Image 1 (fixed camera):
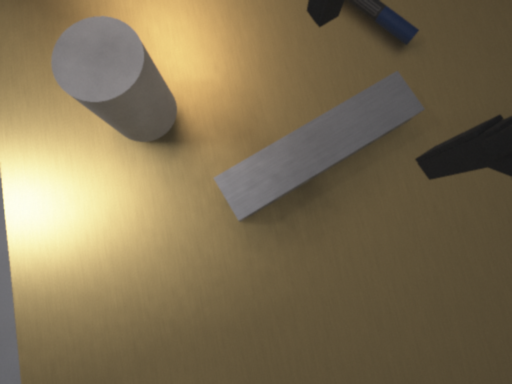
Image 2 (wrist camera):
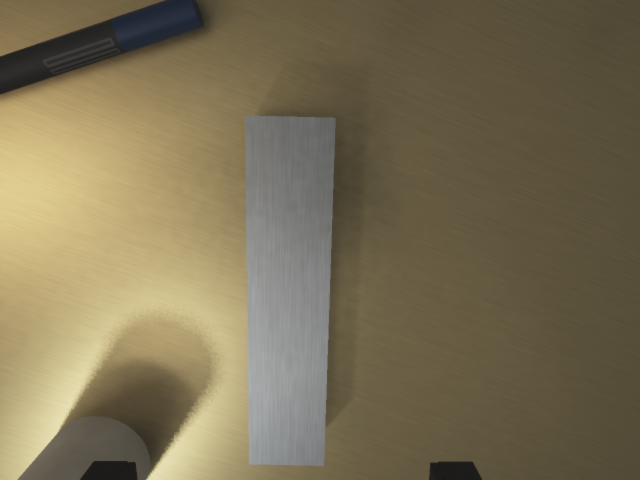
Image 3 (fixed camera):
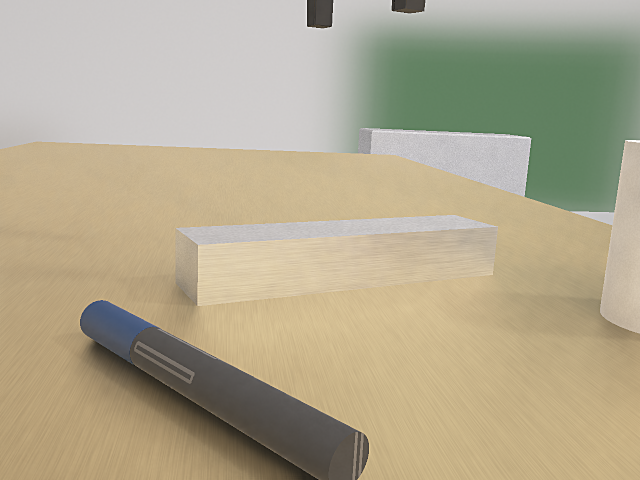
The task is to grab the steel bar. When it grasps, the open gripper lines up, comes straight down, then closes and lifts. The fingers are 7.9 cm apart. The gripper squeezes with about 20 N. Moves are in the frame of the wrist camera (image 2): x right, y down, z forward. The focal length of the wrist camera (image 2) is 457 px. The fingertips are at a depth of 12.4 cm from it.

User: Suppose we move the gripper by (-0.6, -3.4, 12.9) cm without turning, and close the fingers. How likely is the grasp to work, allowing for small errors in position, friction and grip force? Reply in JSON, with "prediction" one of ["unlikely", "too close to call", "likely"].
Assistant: {"prediction": "too close to call"}
